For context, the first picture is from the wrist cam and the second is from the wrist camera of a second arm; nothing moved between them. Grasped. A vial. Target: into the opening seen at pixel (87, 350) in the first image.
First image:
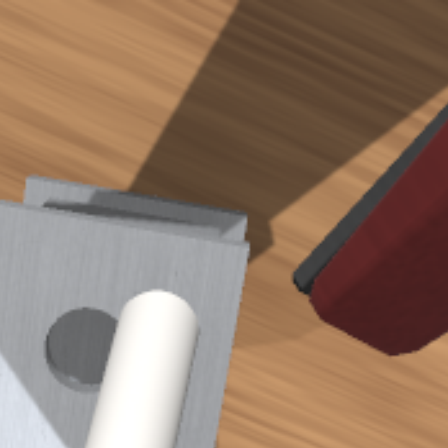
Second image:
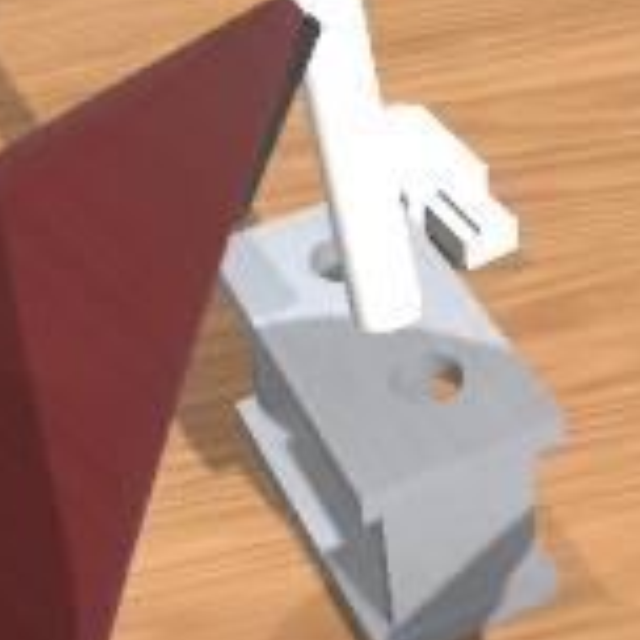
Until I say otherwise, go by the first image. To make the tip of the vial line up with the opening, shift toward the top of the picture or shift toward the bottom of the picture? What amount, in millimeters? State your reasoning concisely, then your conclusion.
Tip at (159, 322), opening at (87, 350)
Gap along the axis ≈ 22.7 mm
Pushed straight in, it lands at (167, 292)
Its miss has a component of 58.2 px toward the top of the picture
Scale that way ≈ 8.35 px/mm
Offset = 58.2 / 8.35 = 7.0 mm
Answer: down, 7.0 mm

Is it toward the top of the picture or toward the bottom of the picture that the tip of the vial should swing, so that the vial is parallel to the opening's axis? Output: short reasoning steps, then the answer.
Tip at (159, 322)
20 mm back along its center line: (134, 430)
If it were straight, that would be at (152, 354)
The difference has a component of 79.0 px toward the bottom of the picture
At about 9.95 px/mm, that's 79.0 / 9.95 = 7.9 mm
Its rear end leans asin(7.9 / 20) = 23° that way, so its tip points toward the top of the picture
Answer: down

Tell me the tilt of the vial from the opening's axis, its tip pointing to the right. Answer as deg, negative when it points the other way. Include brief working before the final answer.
Tip at (159, 322)
20 mm back along its center line: (134, 430)
If it were straight, that would be at (152, 354)
The difference has a component of 18.8 px to the left
At about 9.98 px/mm, that's 18.8 / 9.98 = 1.9 mm
Its rear end leans asin(1.9 / 20) = 5° that way, so its tip points to the right
Answer: 5

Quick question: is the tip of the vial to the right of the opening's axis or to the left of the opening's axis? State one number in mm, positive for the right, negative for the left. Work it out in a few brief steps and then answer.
Tip at (159, 322), opening at (87, 350)
Gap along the axis ≈ 22.7 mm
Pushed straight in, it lands at (167, 292)
Its miss has a component of 80.7 px to the right
Scale that way ≈ 8.25 px/mm
Offset = 80.7 / 8.25 = 9.8 mm
Answer: 9.8
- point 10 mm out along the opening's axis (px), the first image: (80, 365)
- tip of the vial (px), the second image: (388, 318)
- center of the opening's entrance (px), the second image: (426, 378)
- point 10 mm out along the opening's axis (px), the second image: (423, 326)
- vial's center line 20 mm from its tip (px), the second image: (355, 165)
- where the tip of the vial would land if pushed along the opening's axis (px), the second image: (398, 440)

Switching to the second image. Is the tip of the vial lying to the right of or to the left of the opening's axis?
left
